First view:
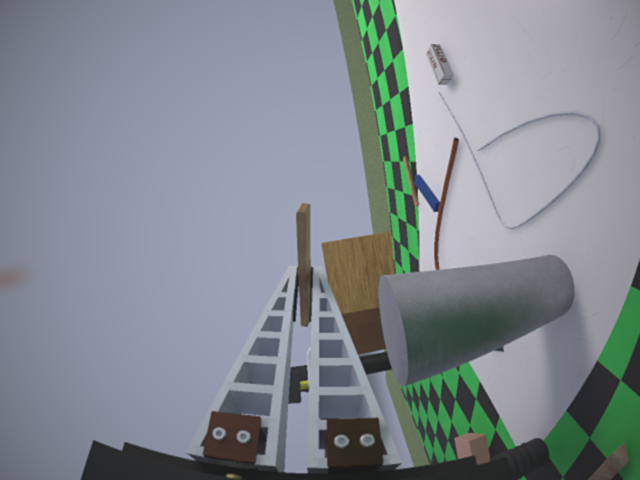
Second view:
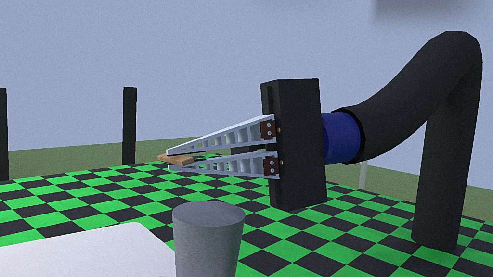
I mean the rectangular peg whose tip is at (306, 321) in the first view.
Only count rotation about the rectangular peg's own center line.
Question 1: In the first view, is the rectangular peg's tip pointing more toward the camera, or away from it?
away
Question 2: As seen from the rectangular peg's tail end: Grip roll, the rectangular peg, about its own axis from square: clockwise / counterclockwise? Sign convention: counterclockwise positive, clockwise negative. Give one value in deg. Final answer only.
-12
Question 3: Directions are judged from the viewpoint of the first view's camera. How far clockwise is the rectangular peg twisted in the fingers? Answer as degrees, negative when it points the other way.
12
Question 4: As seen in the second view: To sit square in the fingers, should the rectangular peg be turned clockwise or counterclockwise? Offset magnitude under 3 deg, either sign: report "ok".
clockwise
